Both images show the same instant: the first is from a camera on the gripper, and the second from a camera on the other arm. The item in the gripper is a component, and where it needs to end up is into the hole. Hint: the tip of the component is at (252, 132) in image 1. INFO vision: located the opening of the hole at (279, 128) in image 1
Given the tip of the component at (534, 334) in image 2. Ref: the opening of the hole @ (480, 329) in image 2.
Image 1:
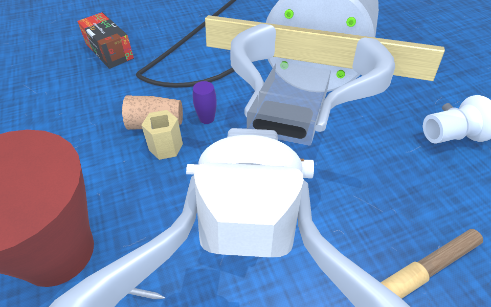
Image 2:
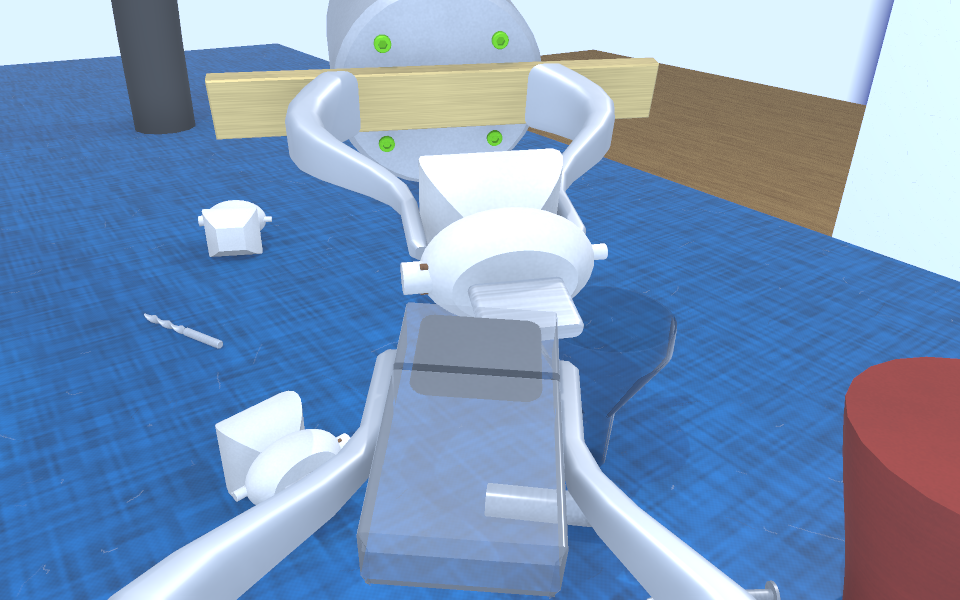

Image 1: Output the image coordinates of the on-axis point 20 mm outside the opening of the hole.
(265, 159)
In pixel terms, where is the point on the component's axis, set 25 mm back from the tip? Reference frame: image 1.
(249, 174)
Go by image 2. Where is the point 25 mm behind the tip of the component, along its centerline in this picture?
(504, 257)
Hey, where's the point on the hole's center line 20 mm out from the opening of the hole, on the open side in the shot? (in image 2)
(485, 266)
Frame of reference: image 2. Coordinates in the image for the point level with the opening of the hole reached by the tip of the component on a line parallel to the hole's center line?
(534, 343)
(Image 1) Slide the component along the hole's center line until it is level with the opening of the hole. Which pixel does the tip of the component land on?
(254, 129)
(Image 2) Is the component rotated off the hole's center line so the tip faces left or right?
Right
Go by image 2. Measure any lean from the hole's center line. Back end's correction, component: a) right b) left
a
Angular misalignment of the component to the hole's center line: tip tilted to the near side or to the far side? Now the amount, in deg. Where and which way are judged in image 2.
1° to the far side
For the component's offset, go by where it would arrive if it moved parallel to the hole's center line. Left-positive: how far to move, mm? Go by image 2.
9.9 mm
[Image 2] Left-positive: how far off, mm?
-9.9 mm
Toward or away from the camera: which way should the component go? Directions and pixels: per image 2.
Toward the camera
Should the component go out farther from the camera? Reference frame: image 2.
No
